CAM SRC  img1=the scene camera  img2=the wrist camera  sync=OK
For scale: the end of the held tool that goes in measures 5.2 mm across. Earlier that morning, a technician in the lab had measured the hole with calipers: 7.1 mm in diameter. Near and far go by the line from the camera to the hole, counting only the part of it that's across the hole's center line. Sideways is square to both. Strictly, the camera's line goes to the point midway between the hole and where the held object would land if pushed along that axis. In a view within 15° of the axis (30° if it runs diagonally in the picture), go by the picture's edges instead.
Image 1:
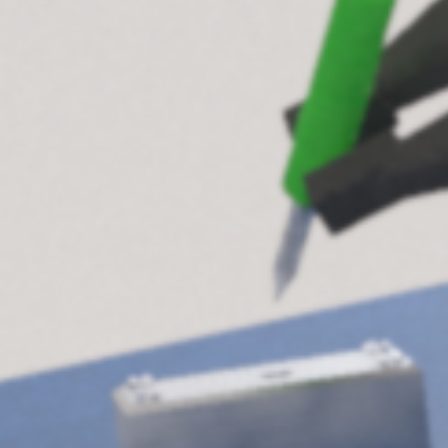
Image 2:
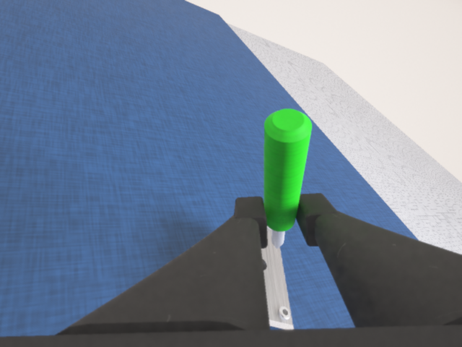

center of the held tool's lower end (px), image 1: [275, 302]
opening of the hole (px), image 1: [277, 375]
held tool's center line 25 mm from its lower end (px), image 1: [305, 201]
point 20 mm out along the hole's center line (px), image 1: [265, 277]
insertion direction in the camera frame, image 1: [0.12, 0.95, 0.28]
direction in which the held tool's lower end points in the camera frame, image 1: [-0.21, 0.70, 0.68]
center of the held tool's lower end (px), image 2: [276, 248]
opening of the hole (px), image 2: [260, 263]
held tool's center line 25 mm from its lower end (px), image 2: [279, 221]
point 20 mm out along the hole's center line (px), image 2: [282, 238]
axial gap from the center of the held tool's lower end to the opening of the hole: 14.9 mm
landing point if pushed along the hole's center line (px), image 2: [260, 266]
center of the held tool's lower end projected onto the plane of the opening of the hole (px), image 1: [283, 374]
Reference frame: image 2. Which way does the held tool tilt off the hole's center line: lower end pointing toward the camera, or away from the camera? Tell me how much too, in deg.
away, 31°
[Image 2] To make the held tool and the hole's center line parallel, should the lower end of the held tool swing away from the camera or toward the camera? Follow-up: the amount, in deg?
toward, 31°
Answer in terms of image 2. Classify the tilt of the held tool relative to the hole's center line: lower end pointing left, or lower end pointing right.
right
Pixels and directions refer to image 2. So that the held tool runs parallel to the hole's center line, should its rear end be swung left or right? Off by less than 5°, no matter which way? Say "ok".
right
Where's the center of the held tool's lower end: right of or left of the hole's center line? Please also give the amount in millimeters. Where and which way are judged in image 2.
right, 0.9 mm
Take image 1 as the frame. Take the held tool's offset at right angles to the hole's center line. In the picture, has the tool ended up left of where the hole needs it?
No
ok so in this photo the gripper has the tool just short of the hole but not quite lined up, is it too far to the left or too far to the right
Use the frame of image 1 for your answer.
too far to the right
